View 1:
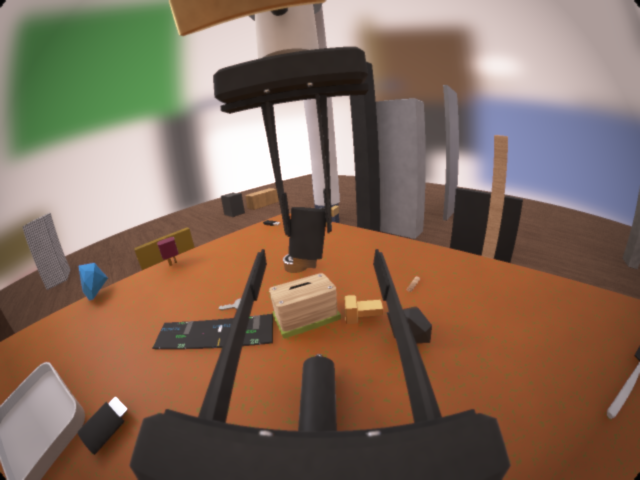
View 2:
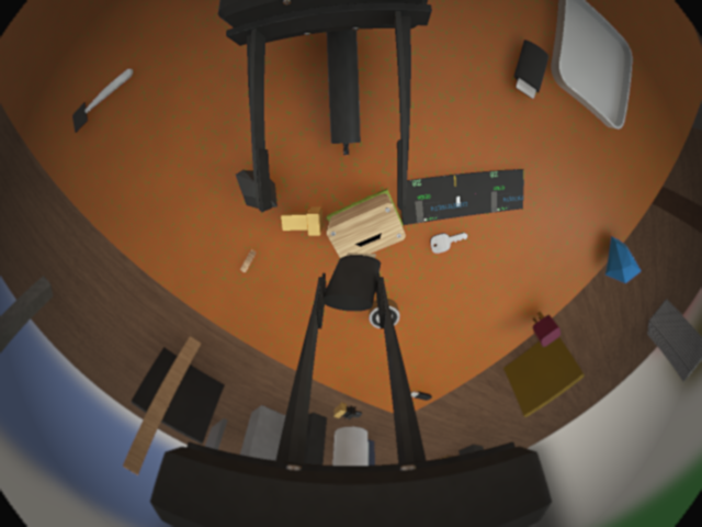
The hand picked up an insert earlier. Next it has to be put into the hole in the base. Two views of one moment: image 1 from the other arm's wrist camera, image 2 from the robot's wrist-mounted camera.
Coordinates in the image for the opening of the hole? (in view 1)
[300, 285]
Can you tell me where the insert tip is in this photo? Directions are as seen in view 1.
[304, 266]
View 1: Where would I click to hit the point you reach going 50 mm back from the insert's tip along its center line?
[308, 217]
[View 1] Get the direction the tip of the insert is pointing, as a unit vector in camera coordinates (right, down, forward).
[-0.10, 0.94, 0.33]
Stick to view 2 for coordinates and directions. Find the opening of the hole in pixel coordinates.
[369, 240]
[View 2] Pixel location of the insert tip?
[362, 254]
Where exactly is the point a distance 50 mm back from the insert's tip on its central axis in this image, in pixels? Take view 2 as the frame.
[349, 294]
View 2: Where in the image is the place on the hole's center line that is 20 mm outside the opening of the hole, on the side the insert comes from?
[370, 251]
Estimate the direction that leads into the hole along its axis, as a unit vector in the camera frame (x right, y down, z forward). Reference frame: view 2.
[0.02, -0.50, 0.87]
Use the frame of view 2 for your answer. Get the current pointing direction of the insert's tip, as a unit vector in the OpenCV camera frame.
[0.20, -0.55, 0.81]
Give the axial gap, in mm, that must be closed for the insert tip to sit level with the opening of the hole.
19.9 mm
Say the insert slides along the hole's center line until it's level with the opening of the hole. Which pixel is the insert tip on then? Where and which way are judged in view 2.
[361, 244]
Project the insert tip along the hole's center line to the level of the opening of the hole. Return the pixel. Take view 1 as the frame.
[306, 283]
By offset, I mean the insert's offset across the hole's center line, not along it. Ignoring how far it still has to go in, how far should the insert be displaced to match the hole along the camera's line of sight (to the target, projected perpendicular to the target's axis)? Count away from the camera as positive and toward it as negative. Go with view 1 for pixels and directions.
-2.2 mm
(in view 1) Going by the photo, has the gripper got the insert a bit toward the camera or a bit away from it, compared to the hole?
A bit away from the camera, 2.2 mm.
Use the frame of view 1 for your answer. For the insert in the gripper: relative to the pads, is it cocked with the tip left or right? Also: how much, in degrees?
left, 12°
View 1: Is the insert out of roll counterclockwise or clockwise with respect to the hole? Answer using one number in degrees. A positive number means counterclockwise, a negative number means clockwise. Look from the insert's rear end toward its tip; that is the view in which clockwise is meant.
-23
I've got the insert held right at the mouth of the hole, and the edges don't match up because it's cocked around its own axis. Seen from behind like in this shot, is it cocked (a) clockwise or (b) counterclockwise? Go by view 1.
a
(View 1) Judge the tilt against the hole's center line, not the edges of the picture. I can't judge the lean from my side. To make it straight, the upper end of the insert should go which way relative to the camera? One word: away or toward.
toward
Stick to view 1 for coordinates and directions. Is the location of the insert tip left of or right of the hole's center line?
right
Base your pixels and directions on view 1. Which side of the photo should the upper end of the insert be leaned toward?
The left.
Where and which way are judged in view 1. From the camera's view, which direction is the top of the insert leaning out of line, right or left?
Right
